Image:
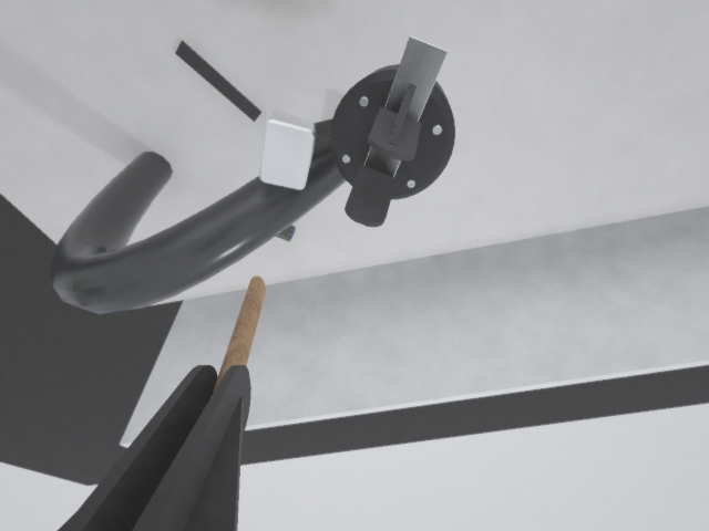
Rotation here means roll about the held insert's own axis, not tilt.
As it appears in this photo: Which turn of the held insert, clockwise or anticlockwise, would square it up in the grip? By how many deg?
11.8° anticlockwise
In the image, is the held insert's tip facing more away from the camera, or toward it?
Away
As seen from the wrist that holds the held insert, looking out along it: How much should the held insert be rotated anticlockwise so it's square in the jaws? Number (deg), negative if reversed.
11.8
